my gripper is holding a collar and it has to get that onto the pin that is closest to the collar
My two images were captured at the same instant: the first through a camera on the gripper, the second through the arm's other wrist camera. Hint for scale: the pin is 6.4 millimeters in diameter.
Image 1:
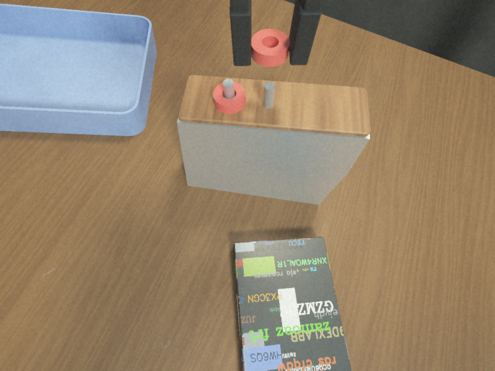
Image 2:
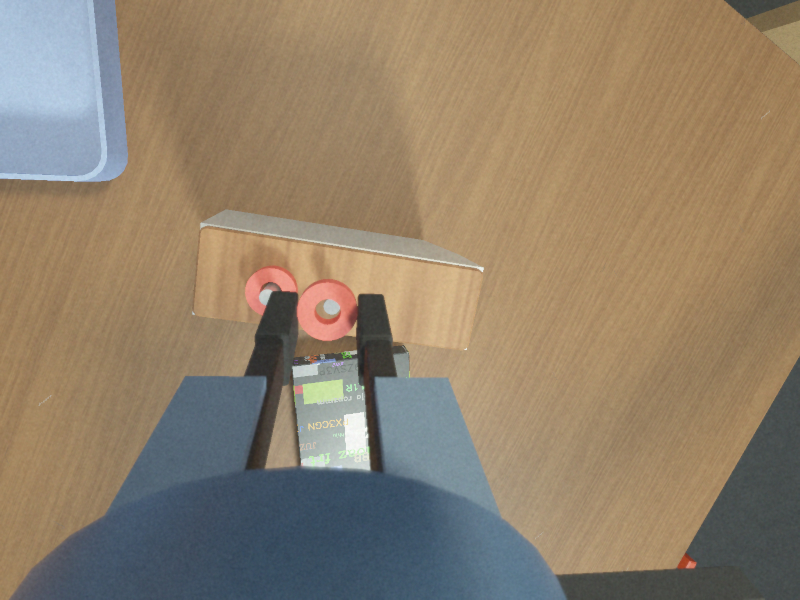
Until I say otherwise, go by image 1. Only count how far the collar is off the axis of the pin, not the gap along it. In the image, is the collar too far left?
Yes
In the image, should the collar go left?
No
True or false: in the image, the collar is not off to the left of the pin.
False
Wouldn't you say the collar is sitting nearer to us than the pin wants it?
No
